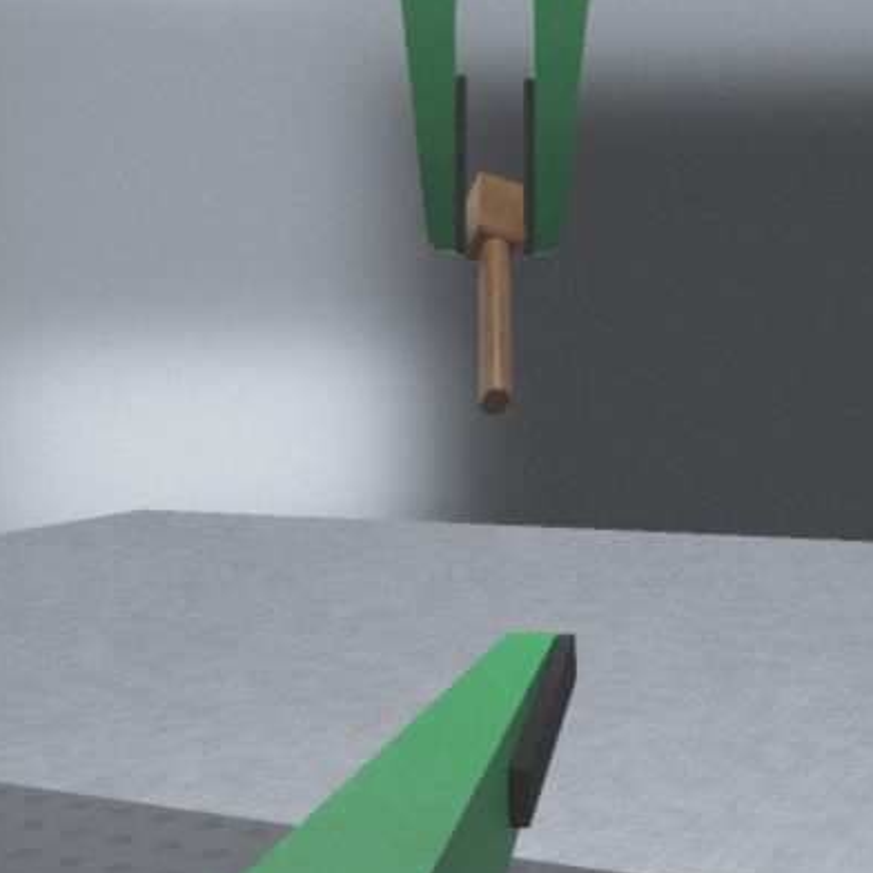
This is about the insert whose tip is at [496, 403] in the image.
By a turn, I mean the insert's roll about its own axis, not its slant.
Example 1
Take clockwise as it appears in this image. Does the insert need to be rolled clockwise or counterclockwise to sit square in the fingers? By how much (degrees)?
19.5 deg counterclockwise
